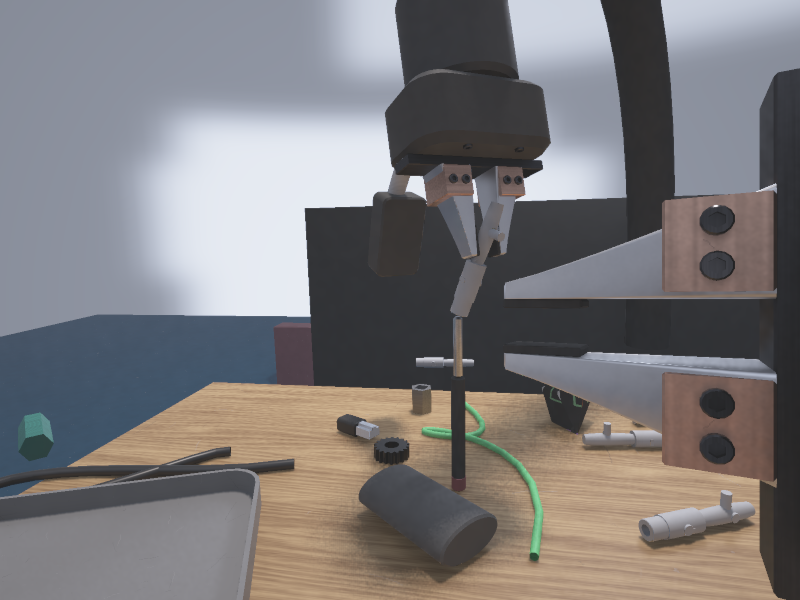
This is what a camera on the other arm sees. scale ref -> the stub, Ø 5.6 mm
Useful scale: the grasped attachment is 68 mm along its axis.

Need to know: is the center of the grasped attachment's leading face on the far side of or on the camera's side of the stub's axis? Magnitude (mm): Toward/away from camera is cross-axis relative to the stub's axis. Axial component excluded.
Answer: Hard to tell from this view: somewhere between 11.0 mm to the camera's side and 3.0 mm to the far side. I'd look again from closer, or from another side.

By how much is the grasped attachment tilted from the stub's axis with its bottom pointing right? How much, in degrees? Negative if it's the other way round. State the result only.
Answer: -19

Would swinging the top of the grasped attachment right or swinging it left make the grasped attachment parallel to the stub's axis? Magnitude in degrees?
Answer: left, 19°

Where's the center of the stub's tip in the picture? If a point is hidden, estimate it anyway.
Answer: (457, 316)

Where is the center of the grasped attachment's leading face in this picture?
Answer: (458, 313)

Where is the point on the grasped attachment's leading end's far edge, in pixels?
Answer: (458, 311)

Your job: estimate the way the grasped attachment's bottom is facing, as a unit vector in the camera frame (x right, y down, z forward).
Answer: [-0.29, 0.92, 0.26]

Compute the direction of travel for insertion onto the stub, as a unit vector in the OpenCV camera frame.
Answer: [0.02, 0.99, 0.15]

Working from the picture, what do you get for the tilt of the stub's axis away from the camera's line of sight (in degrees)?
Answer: 79°

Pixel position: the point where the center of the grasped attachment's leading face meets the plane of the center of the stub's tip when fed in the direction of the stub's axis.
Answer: (458, 317)
